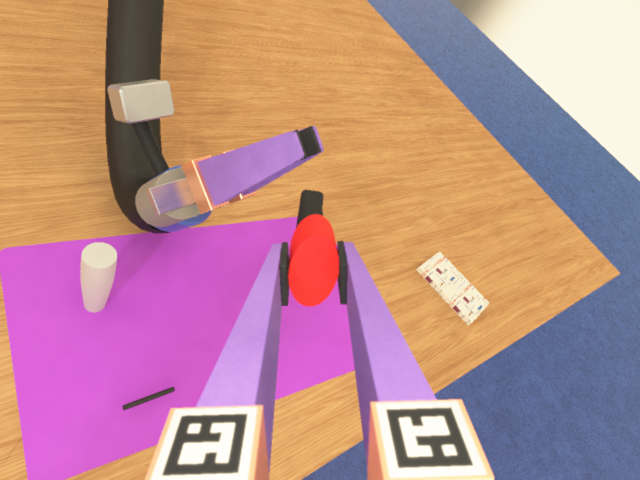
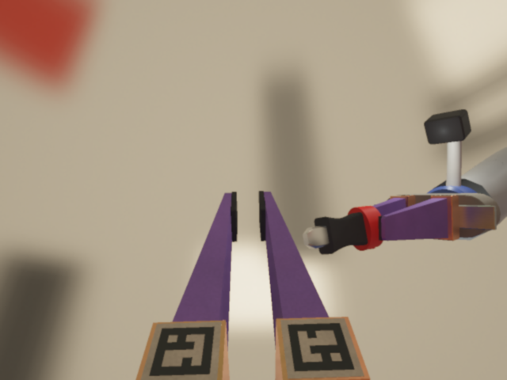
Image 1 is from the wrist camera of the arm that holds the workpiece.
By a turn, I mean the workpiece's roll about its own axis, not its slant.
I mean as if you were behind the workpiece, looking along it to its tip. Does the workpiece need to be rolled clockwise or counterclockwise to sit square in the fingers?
counterclockwise

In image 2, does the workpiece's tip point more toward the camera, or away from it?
toward
